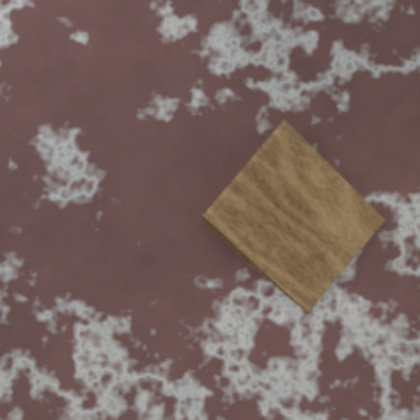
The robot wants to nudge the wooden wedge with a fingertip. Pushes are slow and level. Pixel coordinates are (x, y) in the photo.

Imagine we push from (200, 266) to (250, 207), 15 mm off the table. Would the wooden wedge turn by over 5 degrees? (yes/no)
yes
